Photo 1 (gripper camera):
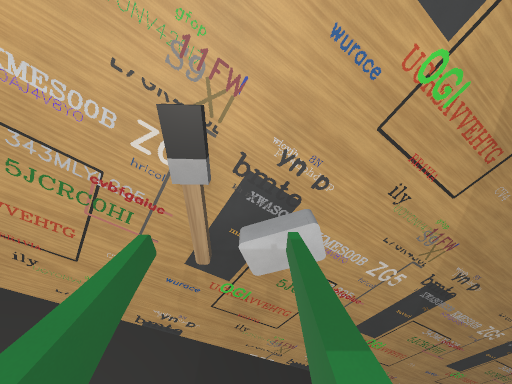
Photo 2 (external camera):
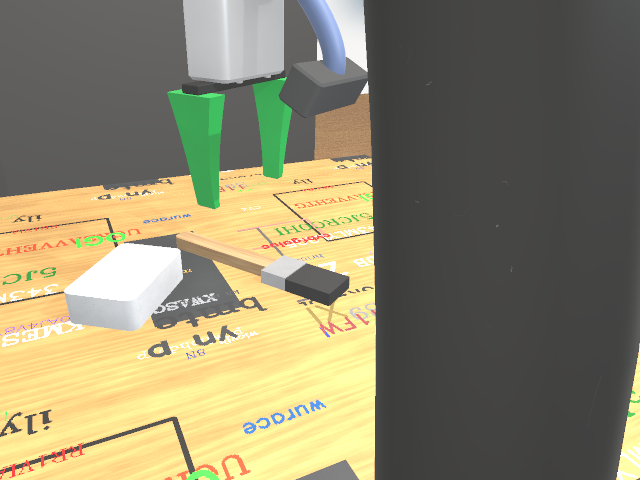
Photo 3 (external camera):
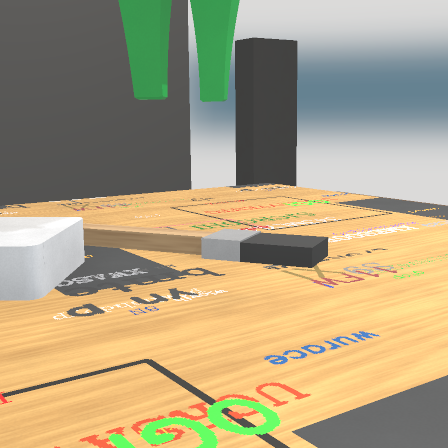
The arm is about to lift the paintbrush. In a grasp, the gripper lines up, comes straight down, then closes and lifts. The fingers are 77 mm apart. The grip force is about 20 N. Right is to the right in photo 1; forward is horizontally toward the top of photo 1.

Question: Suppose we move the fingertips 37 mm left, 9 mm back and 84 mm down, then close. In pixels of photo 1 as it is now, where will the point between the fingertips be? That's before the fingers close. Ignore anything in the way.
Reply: [197, 189]

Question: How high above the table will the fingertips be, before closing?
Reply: 12 mm

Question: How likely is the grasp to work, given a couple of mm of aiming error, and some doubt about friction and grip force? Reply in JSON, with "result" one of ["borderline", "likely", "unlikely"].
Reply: {"result": "borderline"}
